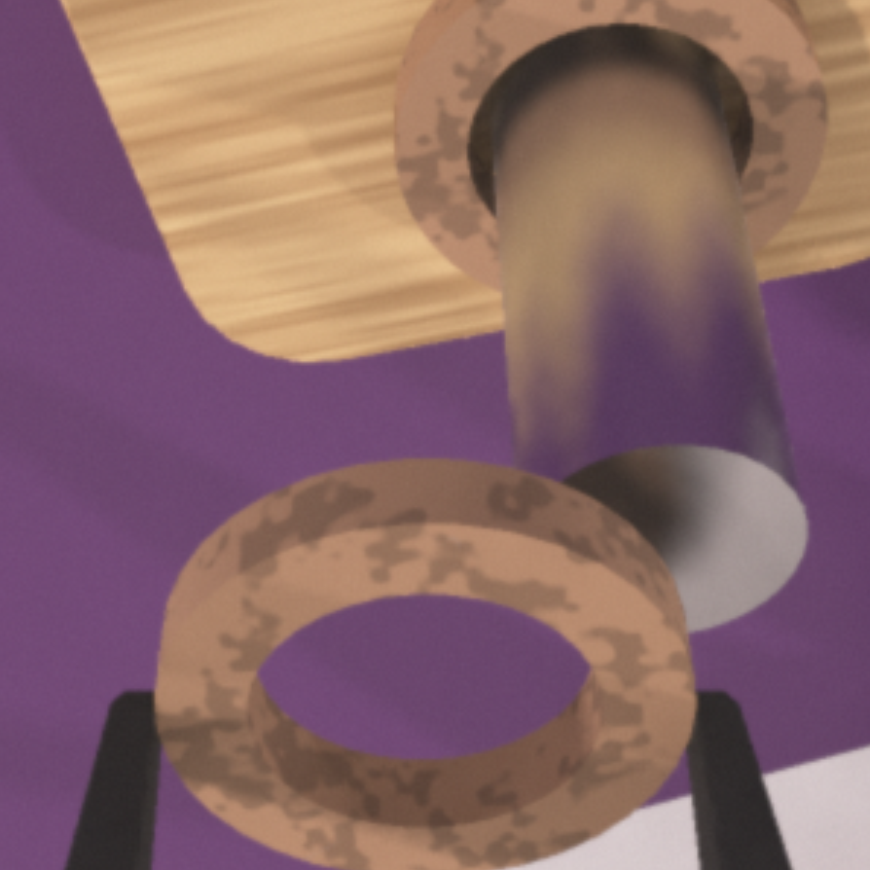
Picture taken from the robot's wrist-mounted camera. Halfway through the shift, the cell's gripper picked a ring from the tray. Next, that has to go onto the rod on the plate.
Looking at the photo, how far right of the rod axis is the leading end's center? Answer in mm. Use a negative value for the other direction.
-17
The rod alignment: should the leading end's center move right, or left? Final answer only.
right
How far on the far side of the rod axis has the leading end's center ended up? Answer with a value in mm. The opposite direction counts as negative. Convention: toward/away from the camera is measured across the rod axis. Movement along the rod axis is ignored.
5
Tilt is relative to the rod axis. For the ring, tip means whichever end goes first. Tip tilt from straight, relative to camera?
4° away from the camera.
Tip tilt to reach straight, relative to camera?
4° toward the camera.
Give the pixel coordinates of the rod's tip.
(662, 546)
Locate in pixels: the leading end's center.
(423, 649)
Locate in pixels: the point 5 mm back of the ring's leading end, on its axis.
(424, 704)
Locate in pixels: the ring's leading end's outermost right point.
(685, 630)
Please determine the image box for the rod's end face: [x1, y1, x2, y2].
[519, 446, 807, 636]
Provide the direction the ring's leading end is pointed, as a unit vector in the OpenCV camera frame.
[0.00, -0.70, 0.72]
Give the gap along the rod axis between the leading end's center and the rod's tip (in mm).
4
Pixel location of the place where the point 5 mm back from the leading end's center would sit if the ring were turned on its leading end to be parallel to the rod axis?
(424, 707)
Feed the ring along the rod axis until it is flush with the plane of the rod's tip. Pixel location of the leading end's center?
(422, 606)
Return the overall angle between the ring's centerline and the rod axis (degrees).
4
